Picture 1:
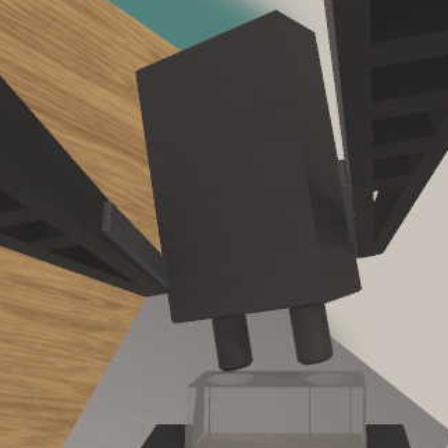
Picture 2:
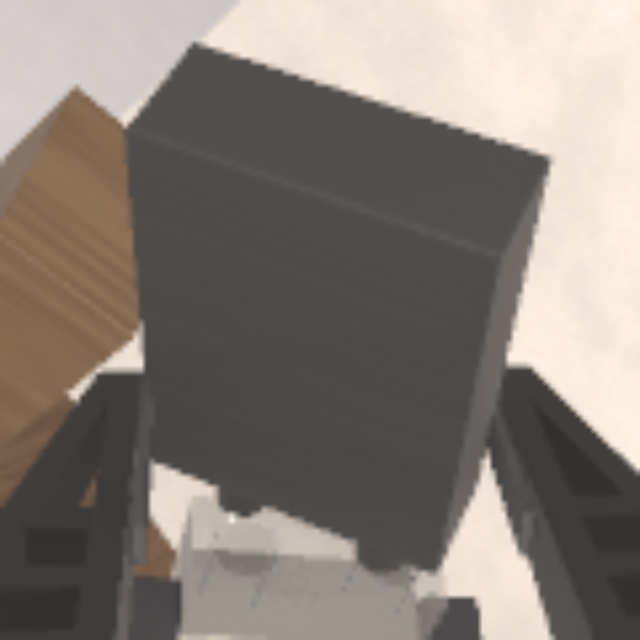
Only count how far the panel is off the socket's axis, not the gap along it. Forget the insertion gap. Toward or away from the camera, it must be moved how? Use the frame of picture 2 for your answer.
Toward the camera
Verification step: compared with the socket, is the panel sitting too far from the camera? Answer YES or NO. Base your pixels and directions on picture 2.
YES
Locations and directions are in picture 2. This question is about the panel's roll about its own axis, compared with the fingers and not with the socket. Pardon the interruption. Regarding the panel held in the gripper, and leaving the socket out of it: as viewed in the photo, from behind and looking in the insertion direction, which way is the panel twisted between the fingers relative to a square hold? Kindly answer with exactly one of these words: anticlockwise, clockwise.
clockwise
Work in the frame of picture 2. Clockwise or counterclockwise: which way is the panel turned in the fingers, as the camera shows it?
clockwise
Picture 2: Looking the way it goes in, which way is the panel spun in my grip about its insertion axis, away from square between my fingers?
Clockwise
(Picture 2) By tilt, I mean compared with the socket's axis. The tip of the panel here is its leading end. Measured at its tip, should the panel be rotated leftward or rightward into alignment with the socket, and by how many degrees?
Leftward, 10°
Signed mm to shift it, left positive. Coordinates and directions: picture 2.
-2.1 mm
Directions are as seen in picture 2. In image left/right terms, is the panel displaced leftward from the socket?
Yes
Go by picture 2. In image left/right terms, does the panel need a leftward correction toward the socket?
No
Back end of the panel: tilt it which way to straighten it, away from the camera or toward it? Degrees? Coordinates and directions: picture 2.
Away from the camera, 4°
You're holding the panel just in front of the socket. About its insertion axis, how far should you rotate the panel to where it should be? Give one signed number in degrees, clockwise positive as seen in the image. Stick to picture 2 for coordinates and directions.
-27°
